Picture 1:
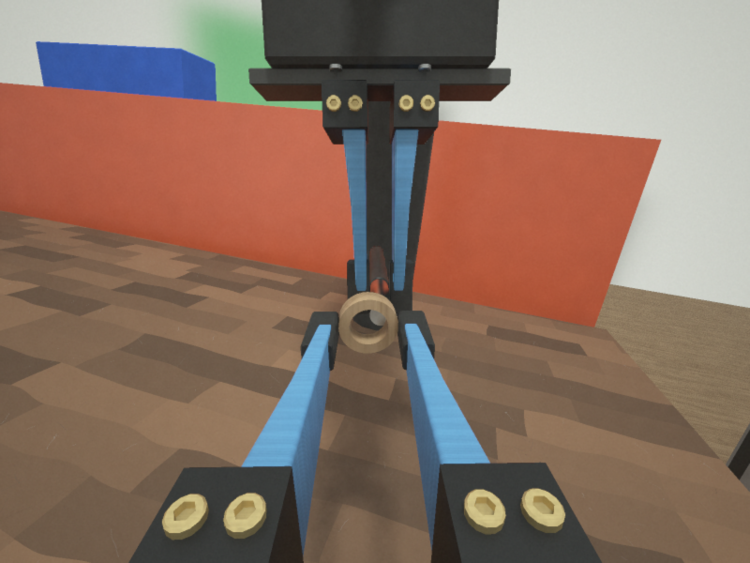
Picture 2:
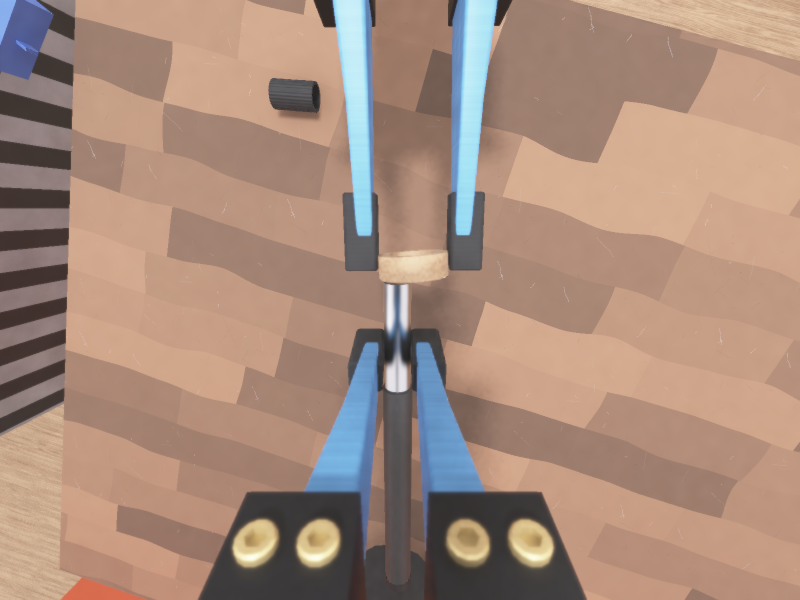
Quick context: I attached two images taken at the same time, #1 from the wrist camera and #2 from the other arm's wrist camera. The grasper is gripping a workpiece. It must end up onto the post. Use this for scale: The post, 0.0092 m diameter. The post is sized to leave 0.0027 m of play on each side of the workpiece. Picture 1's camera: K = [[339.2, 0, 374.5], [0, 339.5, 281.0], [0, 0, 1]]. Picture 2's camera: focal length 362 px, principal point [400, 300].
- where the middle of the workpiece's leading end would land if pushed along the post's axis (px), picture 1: [367, 316]
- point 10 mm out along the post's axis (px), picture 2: [397, 250]
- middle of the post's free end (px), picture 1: [381, 315]

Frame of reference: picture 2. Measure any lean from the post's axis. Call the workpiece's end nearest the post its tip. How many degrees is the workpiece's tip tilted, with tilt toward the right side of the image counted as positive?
4°

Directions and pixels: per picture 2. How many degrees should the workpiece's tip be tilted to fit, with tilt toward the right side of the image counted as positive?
-4°
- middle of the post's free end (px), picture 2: [397, 281]
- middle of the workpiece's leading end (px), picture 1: [367, 318]
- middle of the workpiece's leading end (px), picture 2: [414, 277]
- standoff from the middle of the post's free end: 1.3 mm
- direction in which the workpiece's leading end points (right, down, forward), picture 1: [-0.08, -0.35, 0.93]
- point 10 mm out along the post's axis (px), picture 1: [381, 324]

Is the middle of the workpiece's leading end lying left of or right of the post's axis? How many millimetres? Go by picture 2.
right, 5.4 mm

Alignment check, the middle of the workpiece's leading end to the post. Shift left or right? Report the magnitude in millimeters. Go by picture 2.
left, 5.4 mm
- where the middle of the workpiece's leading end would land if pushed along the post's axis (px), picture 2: [413, 280]

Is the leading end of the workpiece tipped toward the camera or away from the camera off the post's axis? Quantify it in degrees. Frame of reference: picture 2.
toward, 5 deg

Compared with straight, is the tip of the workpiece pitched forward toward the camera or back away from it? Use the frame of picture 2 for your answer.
The tip is pitched forward toward the camera.
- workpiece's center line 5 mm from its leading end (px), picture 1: [368, 323]
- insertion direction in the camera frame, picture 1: [-0.01, -0.27, 0.96]

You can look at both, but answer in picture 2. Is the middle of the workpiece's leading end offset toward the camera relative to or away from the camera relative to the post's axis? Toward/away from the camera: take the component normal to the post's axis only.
away
